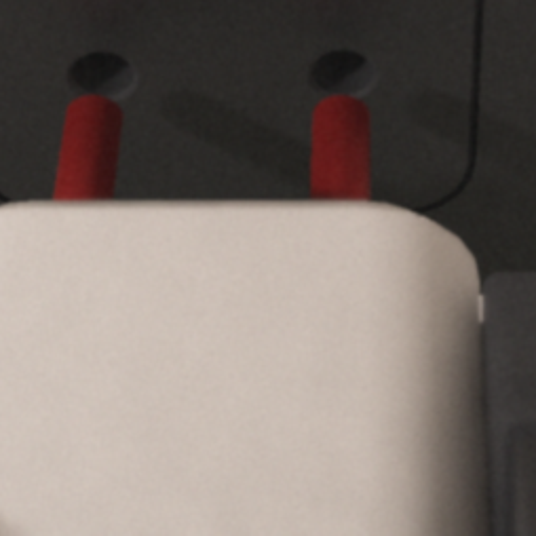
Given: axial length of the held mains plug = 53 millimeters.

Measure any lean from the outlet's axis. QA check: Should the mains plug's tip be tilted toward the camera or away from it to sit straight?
The tip should be tilted 3° away from the camera.

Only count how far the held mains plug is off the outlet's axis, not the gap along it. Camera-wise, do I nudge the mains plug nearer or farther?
farther
